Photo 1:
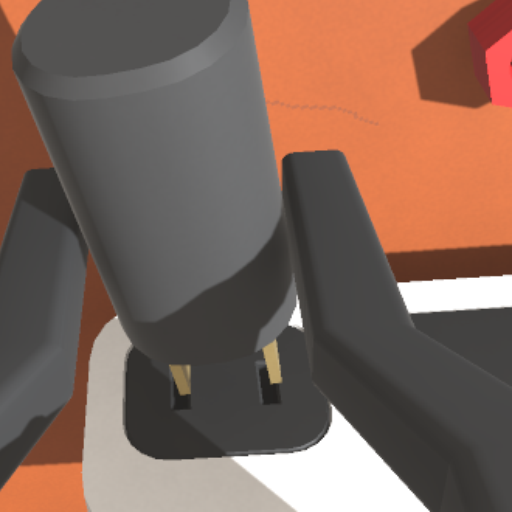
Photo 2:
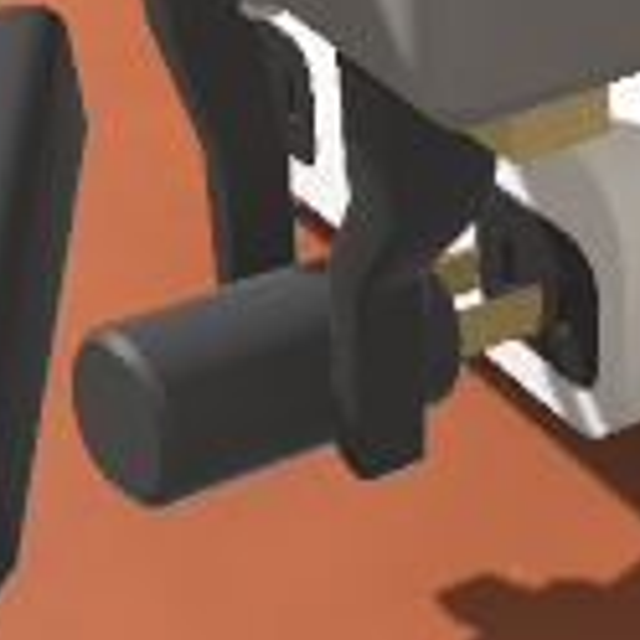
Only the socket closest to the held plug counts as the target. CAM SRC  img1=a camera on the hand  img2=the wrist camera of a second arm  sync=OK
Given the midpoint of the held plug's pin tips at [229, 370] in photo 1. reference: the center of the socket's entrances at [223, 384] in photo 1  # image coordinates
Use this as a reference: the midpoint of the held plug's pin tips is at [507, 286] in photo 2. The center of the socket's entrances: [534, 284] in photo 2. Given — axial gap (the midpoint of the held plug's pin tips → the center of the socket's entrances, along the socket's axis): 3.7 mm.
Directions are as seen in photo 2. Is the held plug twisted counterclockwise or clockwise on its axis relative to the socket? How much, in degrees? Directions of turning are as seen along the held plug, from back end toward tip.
clockwise, 1°

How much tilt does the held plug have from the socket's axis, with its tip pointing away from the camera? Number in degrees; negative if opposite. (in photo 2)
10

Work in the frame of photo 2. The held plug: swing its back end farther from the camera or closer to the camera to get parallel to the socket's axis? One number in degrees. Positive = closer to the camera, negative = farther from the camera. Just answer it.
-10

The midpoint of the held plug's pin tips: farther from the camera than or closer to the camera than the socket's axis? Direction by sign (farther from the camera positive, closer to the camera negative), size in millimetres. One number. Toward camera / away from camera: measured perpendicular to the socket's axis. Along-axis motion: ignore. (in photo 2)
0.4

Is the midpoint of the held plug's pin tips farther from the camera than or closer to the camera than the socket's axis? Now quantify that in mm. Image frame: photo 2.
farther, 0.4 mm
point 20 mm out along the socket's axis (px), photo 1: [217, 286]
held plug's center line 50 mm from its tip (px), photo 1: [151, 106]
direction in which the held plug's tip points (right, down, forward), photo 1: [0.22, 0.72, 0.66]
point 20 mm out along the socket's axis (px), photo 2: [407, 330]
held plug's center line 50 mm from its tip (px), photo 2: [197, 392]
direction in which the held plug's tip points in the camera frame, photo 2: [0.80, -0.16, 0.58]
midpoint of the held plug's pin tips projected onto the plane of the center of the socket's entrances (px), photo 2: [530, 278]
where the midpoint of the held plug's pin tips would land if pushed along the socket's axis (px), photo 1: [230, 387]

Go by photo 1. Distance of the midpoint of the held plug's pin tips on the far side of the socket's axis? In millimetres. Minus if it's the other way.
-0.5
